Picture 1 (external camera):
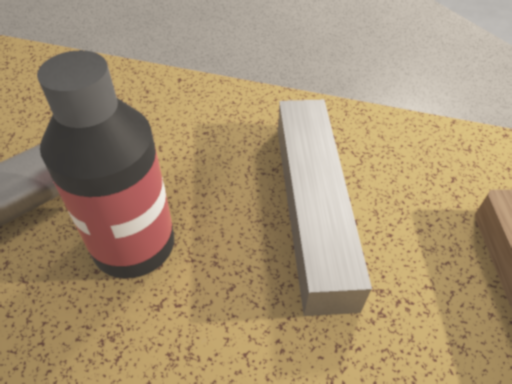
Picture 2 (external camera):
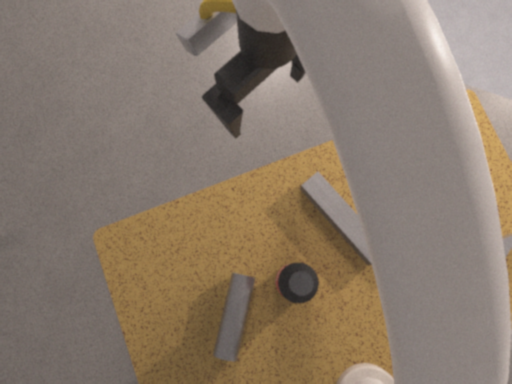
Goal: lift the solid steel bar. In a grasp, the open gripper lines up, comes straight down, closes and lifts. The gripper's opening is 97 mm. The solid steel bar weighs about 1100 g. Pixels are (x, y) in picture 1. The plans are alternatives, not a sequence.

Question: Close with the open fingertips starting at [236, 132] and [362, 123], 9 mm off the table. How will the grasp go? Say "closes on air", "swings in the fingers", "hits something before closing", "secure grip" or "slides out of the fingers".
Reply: swings in the fingers

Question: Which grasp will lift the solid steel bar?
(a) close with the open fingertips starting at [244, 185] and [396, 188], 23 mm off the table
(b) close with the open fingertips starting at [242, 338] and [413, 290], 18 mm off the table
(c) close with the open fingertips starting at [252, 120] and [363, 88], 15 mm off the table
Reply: (a)

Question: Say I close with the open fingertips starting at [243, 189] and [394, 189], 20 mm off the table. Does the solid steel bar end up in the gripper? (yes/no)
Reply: yes

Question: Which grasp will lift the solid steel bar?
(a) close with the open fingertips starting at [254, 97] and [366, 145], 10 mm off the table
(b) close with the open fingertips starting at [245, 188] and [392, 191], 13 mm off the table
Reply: (b)

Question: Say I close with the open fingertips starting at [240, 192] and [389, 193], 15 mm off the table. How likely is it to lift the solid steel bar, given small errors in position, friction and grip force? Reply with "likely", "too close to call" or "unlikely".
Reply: likely
